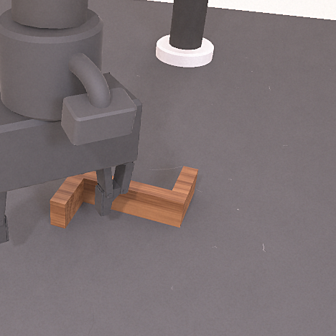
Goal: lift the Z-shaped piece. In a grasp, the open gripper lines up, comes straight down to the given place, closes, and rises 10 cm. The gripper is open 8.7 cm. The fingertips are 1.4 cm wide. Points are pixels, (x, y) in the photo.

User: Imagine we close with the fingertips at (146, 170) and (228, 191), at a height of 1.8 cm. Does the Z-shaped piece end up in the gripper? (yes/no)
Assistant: yes
